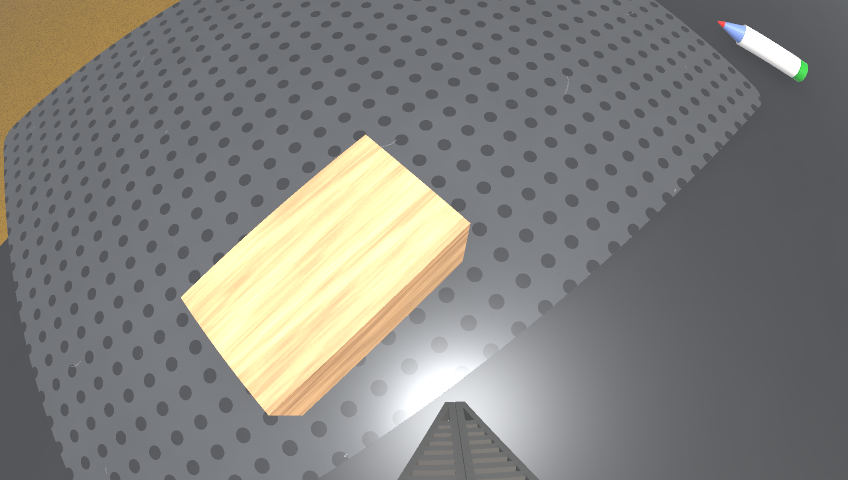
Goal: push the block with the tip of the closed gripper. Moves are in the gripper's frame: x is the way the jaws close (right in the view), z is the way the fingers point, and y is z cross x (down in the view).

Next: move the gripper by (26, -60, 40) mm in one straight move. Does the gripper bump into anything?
No

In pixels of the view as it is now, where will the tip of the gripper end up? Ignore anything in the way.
(507, 238)

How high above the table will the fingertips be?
14 mm

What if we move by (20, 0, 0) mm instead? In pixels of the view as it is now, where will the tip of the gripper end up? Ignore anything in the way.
(504, 404)

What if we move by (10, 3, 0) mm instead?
(479, 411)

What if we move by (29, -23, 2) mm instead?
(529, 349)

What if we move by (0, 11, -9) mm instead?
(455, 440)

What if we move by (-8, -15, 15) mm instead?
(434, 358)

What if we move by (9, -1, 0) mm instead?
(477, 403)
